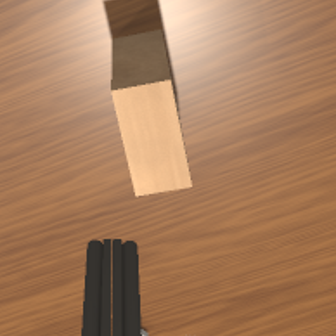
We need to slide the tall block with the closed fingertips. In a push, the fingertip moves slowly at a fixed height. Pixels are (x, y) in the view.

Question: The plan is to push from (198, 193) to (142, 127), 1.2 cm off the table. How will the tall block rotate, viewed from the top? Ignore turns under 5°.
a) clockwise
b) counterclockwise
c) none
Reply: a
